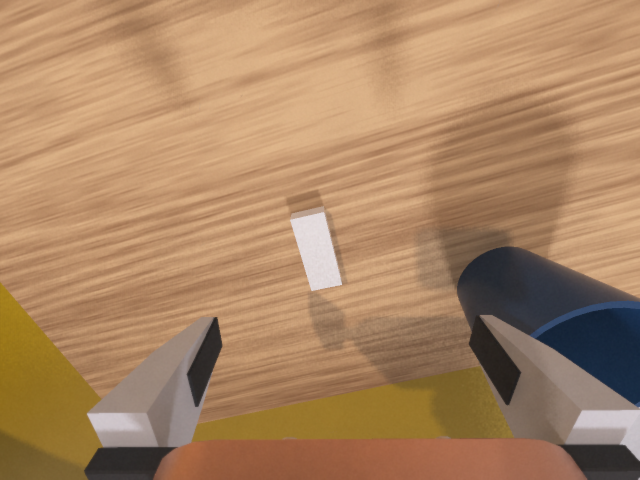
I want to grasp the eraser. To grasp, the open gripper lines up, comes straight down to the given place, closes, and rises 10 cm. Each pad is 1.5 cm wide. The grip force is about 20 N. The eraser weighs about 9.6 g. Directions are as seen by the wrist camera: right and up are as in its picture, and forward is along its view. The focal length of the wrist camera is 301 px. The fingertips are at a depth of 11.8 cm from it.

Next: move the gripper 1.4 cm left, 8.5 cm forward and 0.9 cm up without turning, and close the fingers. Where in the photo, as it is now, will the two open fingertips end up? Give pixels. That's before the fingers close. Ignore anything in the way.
(241, 280) and (387, 279)

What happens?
It's held firmly, and lifts cleanly.

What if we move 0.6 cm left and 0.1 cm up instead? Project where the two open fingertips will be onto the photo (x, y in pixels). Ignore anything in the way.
(204, 328) and (455, 327)

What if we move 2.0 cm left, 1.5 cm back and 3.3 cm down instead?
(147, 441) and (434, 439)

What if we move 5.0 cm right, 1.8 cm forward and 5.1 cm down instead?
(344, 432) and (562, 431)
